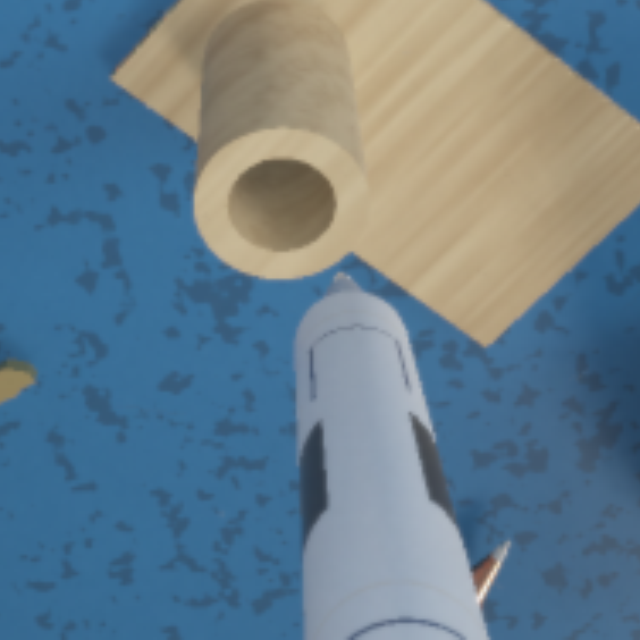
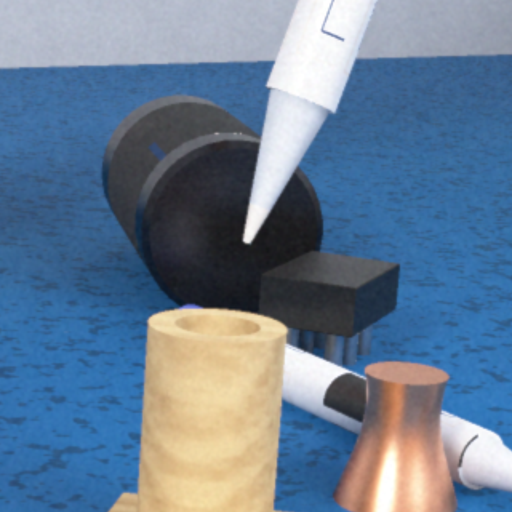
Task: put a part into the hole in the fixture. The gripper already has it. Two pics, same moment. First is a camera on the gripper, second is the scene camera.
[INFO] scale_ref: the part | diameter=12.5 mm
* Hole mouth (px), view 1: [281, 205]
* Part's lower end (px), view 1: [341, 276]
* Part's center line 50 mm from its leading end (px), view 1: [365, 441]
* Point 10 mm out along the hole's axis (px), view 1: [283, 249]
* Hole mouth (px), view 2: [217, 325]
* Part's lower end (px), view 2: [246, 242]
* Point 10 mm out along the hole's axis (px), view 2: [221, 269]
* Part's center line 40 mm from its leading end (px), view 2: [329, 22]
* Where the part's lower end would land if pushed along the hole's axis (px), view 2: [239, 335]
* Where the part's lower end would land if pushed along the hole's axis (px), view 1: [333, 202]

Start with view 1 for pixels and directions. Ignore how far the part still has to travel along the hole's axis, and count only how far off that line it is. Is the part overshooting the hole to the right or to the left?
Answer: right

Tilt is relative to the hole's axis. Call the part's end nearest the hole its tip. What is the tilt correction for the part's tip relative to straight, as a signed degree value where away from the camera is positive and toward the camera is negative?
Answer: -20°

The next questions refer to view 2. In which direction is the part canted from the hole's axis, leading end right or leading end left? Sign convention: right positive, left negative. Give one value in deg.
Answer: -17

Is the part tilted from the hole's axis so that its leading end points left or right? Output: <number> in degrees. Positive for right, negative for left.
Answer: -17

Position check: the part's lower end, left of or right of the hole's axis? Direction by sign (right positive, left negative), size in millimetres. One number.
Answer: 4.0
